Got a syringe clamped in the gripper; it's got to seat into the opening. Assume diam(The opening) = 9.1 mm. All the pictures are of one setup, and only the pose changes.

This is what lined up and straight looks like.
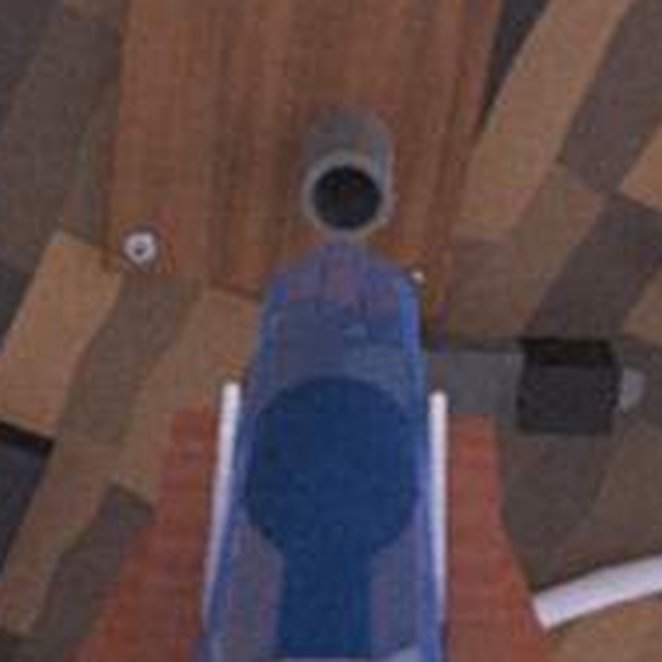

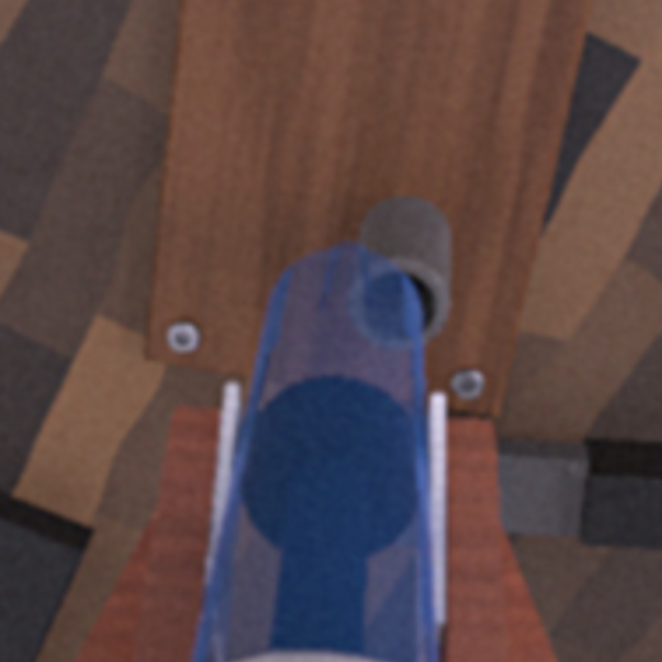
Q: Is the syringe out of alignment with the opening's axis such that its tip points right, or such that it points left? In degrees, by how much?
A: 3 deg left
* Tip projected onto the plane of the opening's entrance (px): (351, 249)
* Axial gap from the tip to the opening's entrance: 2.2 mm

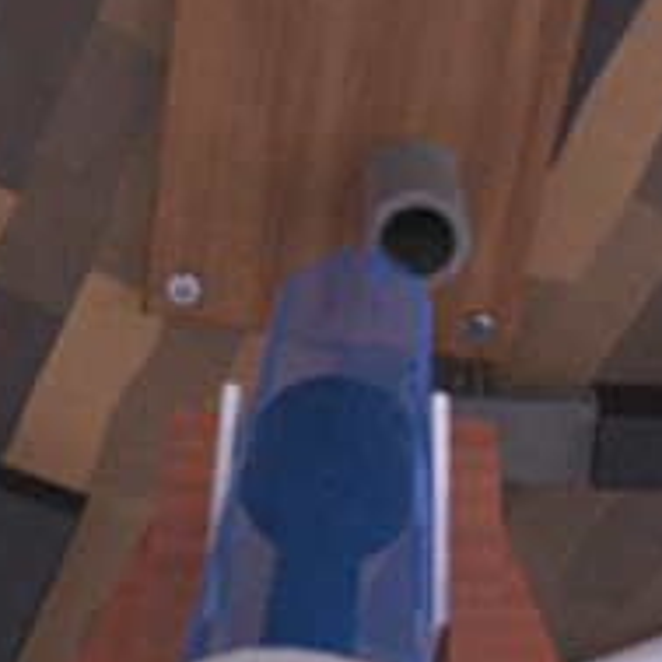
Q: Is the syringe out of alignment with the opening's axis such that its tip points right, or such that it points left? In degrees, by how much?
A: 3 deg right
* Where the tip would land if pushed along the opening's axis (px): (361, 253)
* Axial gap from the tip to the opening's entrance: 1.4 mm

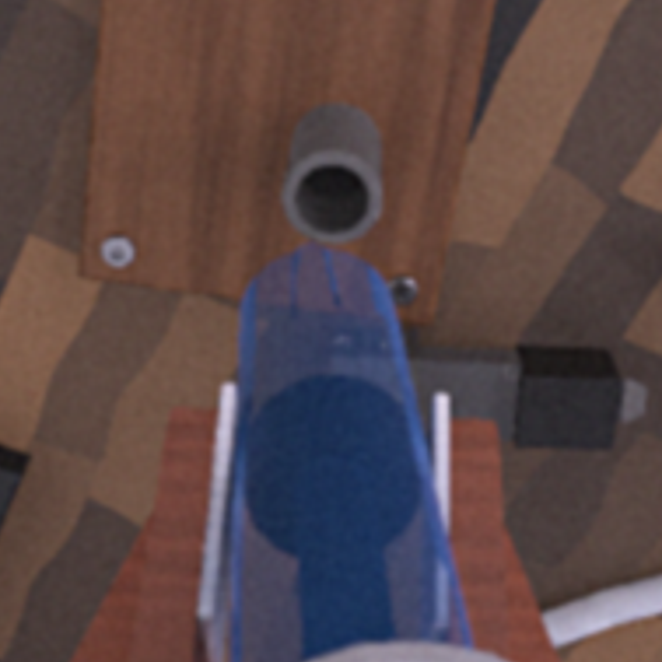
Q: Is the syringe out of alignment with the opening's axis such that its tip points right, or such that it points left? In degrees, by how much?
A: 5 deg left
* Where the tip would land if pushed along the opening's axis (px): (315, 227)
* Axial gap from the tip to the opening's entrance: 10.0 mm

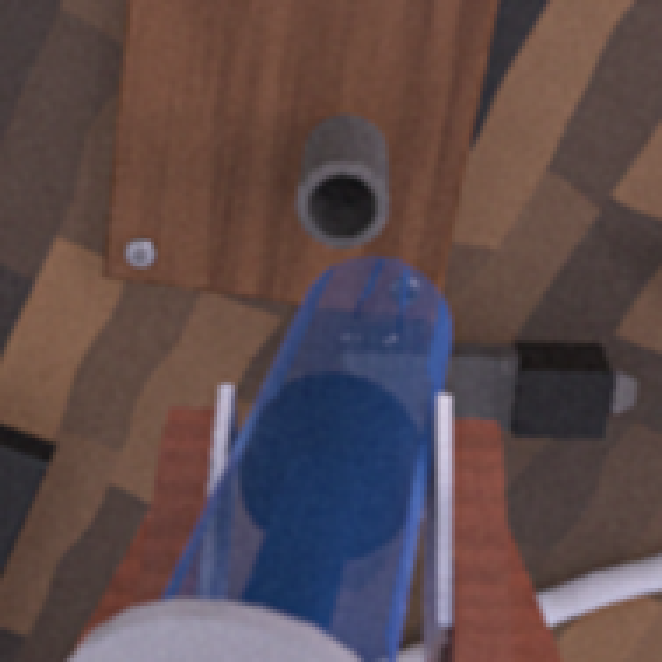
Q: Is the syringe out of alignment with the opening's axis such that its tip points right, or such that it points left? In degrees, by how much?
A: 7 deg right
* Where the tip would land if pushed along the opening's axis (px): (389, 209)
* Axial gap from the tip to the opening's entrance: 20.6 mm

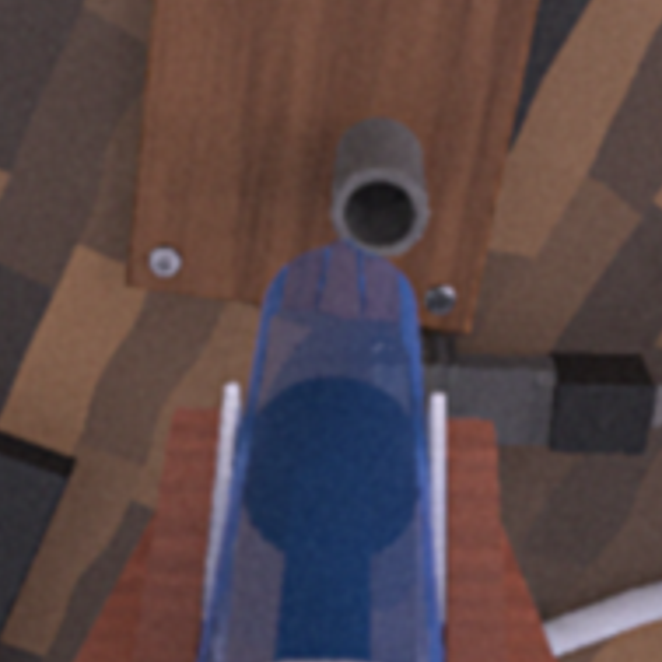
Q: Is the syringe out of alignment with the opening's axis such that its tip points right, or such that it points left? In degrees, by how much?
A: 0 deg
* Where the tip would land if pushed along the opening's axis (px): (345, 213)
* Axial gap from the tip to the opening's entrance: 13.1 mm

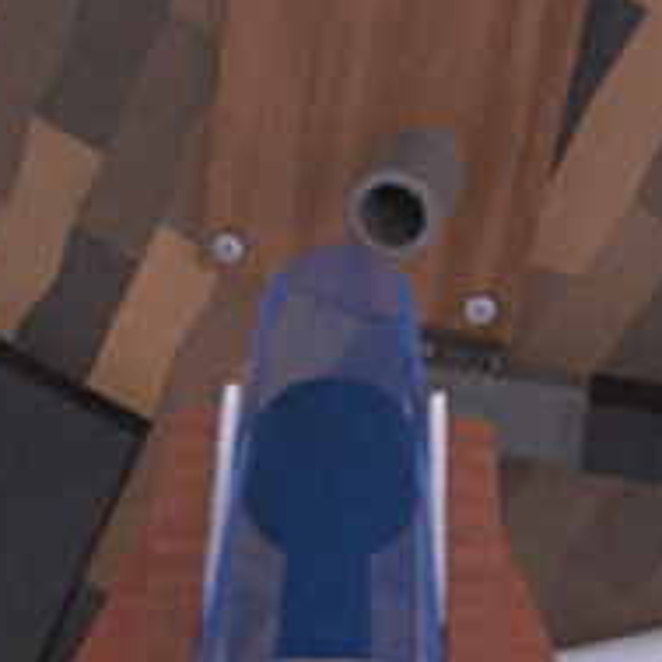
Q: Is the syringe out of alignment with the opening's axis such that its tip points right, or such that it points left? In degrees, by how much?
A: 14 deg left
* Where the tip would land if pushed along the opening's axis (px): (386, 194)
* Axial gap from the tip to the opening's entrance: 21.6 mm

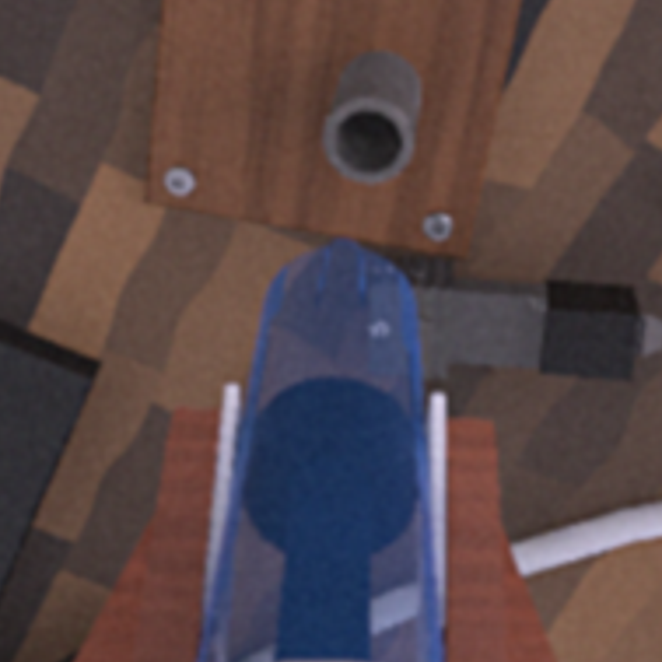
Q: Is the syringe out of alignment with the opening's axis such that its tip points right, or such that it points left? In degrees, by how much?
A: 4 deg left
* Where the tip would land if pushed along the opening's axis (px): (362, 168)
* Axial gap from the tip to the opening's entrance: 26.2 mm
